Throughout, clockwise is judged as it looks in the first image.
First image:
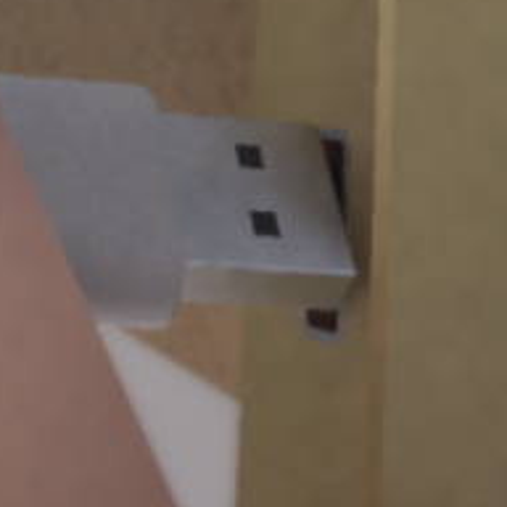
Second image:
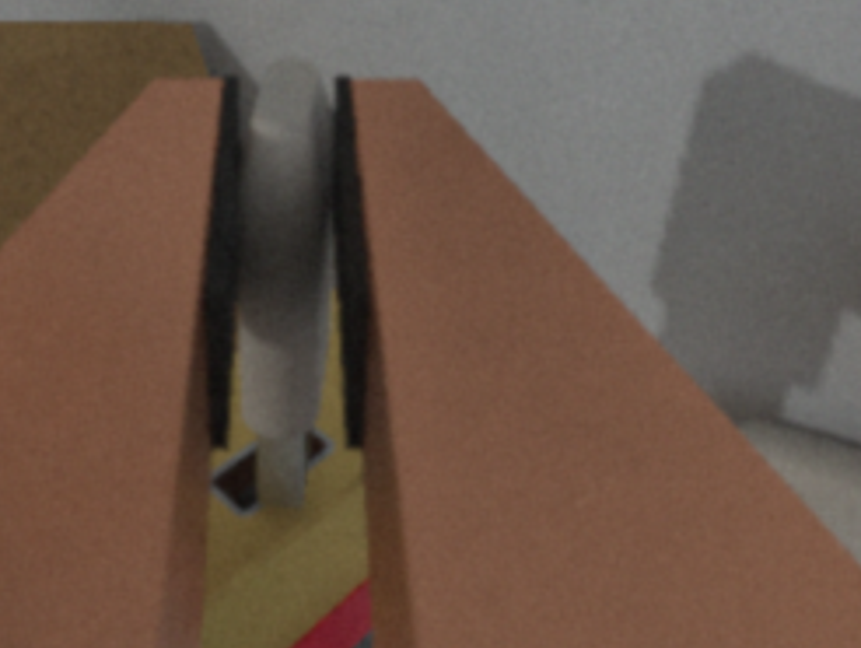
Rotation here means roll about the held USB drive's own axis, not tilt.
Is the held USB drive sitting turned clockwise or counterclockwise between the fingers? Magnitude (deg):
Clockwise, 7°

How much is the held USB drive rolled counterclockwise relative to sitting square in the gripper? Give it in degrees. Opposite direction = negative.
-7

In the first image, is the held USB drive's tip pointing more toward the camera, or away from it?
Away
